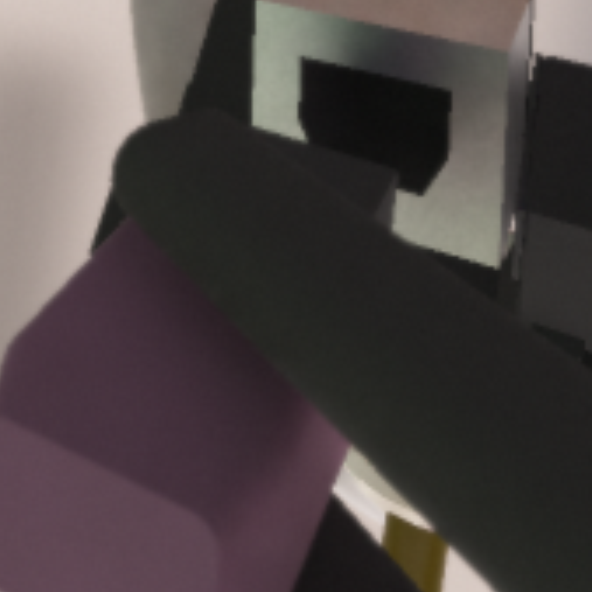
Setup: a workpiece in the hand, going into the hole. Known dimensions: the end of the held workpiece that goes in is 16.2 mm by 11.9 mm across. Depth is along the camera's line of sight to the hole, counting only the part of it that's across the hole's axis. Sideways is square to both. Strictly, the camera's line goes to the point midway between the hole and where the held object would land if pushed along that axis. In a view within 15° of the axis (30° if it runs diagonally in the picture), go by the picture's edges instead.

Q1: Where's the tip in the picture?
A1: (314, 200)

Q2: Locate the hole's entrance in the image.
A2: (371, 127)

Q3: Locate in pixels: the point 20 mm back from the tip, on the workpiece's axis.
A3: (247, 305)

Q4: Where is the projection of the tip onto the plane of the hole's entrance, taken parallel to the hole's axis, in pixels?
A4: (348, 146)

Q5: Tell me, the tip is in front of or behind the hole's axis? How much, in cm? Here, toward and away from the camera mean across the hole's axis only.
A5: 0.37 cm behind

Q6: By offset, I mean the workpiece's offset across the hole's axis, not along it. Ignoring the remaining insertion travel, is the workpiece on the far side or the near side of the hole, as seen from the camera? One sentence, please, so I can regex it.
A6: It is on the far side.

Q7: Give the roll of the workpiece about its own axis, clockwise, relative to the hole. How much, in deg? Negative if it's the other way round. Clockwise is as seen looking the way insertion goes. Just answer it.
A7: 2.4
